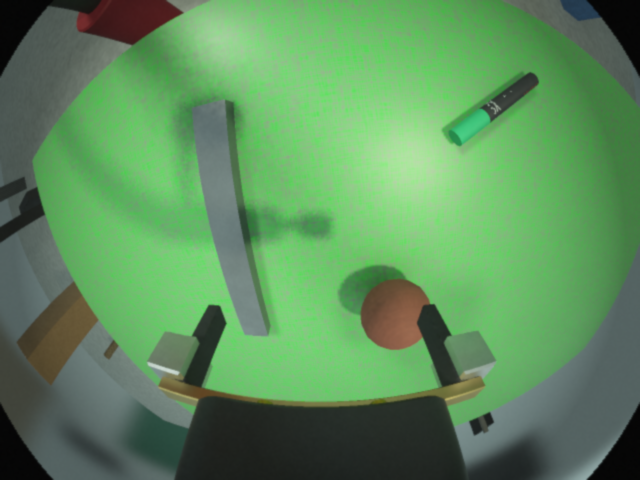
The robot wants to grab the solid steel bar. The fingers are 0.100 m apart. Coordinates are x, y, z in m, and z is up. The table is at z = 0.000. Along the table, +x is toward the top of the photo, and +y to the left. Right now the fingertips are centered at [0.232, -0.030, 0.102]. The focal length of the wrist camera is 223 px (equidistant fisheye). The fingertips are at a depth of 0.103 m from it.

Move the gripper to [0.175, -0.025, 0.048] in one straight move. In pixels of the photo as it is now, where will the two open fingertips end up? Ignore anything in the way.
[256, 317] and [375, 317]

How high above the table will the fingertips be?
0.048 m

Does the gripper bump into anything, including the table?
Yes
